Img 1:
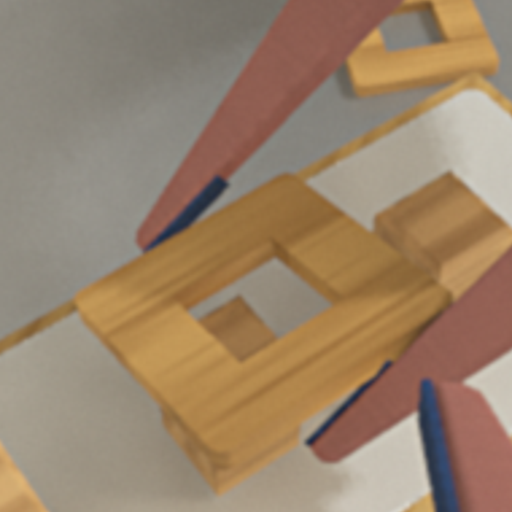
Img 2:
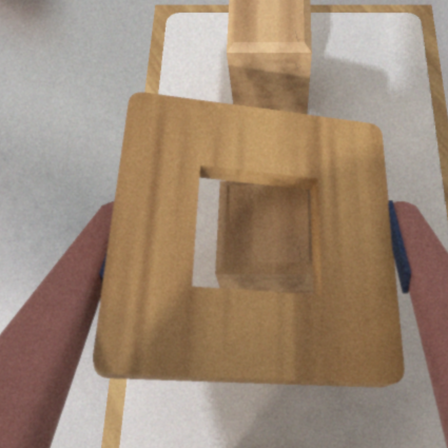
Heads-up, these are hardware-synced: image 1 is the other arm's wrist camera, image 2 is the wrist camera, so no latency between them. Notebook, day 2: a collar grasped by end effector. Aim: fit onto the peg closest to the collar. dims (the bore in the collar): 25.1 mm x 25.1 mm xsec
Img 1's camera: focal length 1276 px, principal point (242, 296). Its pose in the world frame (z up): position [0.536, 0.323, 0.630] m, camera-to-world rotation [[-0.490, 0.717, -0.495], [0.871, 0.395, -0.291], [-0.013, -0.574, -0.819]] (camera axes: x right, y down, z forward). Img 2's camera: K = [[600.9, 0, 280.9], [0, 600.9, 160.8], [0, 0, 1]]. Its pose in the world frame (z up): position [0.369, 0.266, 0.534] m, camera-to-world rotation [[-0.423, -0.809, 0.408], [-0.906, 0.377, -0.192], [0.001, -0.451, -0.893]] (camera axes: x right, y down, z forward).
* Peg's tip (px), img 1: (226, 351)
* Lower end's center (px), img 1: (261, 317)
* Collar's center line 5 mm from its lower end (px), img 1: (257, 300)
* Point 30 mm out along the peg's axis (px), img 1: (223, 265)
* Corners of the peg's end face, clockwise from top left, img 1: (164, 342), (237, 299), (289, 359), (215, 405)
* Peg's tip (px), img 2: (266, 222)
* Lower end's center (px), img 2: (253, 238)
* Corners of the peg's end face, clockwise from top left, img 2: (227, 184), (307, 184), (309, 262), (223, 262)
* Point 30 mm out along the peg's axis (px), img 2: (263, 162)
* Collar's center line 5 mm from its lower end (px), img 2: (258, 229)
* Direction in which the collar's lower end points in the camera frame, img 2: [-0.25, 0.46, 0.85]
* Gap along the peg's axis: 9.2 mm
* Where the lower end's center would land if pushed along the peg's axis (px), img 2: (255, 252)
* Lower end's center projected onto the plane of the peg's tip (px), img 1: (261, 342)
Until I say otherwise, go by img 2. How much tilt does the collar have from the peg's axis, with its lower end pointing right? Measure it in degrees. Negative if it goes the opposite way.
-14
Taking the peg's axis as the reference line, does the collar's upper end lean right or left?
Right
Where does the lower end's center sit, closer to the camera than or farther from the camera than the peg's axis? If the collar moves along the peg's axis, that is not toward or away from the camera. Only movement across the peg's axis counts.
Closer
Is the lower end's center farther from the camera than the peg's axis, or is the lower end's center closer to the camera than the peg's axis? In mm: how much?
Closer, 6.8 mm
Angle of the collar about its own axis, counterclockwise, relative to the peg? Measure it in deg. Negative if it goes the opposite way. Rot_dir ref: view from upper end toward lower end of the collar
0
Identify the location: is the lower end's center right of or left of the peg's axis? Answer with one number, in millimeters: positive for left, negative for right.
3.1
